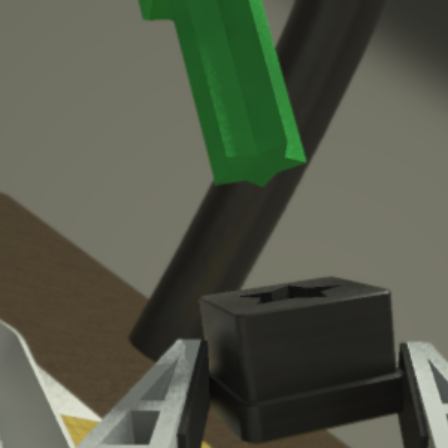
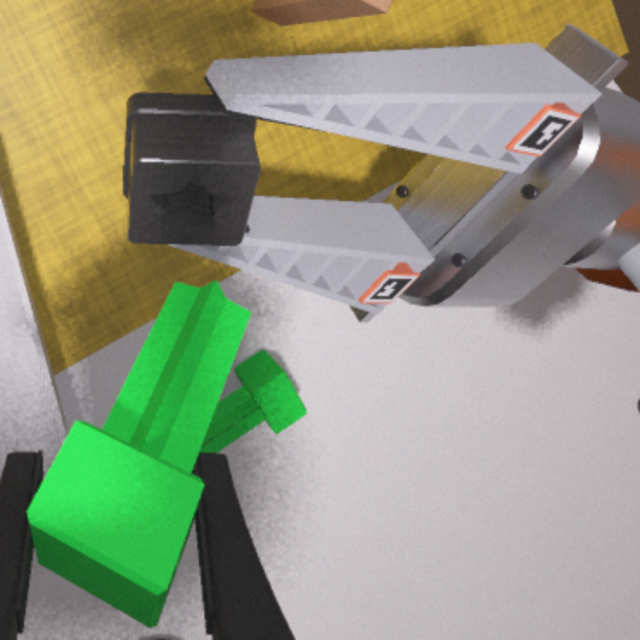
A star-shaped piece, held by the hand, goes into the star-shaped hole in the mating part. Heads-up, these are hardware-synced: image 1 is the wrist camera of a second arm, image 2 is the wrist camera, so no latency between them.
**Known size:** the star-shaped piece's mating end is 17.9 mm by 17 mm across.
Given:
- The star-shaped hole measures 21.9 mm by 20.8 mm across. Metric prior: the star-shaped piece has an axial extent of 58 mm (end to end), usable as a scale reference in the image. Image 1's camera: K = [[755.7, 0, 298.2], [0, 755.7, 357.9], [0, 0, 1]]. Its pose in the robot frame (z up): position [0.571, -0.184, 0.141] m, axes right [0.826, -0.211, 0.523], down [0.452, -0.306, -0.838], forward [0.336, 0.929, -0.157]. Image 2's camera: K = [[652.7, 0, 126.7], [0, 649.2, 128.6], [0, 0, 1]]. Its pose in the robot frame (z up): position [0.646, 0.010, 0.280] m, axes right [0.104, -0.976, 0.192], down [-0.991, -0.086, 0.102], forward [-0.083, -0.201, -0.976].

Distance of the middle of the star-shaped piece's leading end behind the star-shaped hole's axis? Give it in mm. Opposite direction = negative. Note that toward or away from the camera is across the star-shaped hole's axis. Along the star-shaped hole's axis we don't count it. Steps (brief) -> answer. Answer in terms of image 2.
Image 2: tip at (211, 303), star-shaped hole at (190, 206)
Image 1: tip at (260, 167), star-shaped hole at (290, 293)
Let g be the gap along the axis, d the offset away from image 2's camera, and s the offset to the right in image 2
s ≈ 2.5 mm
In image 2 it looks 22.0 mm out along the axis: 0.75 g + 0.66 d - 0.01 s = 22.0
In image 1 it looks 23.9 mm out along the axis: 0.99 g - 0.08 d - 0.13 s = 23.9
Solving: g = 24.9 mm, d = 5.1 mm
Answer: 5.1
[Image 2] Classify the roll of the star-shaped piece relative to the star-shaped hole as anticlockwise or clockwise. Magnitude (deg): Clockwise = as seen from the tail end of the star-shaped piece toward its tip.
Anticlockwise, 1°
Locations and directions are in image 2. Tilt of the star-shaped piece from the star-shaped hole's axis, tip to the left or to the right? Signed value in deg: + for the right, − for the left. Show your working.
Tip at (211, 303)
50 mm back along its center line: (112, 529)
If it were straight, that would be at (239, 562)
The difference has a component of 123.6 px to the left
At about 5.9 px/mm, that's 123.6 / 5.9 = 20.9 mm
Its tail end leans asin(20.9 / 50) = 25° that way, so its tip points to the right
Answer: 25
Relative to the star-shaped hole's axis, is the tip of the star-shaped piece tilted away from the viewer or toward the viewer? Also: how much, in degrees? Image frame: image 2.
Away, 4°
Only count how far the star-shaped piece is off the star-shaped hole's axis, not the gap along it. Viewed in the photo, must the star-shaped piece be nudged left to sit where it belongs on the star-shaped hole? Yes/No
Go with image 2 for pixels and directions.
Yes
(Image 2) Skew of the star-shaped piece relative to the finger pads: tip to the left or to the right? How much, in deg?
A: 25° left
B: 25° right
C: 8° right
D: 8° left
B
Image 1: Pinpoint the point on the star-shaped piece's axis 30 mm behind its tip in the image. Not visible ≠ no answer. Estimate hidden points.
(222, 25)
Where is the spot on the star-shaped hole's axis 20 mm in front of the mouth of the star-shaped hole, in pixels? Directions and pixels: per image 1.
(279, 191)
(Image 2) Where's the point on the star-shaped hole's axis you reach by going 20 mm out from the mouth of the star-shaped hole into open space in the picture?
(197, 273)
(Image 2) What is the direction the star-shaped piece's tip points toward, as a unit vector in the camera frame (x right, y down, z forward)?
[0.43, -0.60, 0.68]
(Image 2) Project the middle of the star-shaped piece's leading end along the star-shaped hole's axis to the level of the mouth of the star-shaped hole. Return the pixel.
(202, 218)
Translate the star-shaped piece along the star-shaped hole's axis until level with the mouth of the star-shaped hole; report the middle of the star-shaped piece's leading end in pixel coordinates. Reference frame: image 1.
(274, 298)
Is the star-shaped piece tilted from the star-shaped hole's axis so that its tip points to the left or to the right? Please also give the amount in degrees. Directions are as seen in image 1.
Right, 8°
